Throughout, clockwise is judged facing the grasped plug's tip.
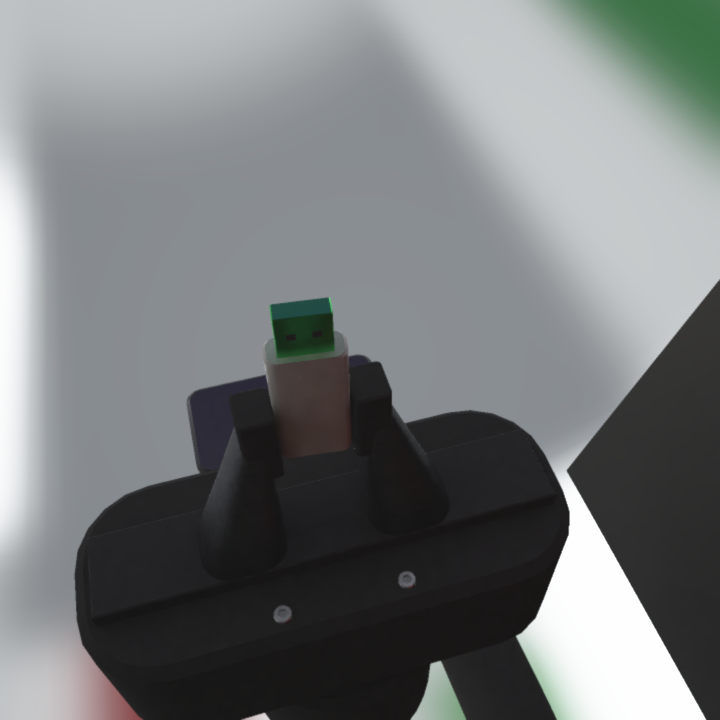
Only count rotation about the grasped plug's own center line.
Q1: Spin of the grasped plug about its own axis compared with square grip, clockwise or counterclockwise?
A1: clockwise
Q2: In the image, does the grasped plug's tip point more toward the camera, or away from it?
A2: toward
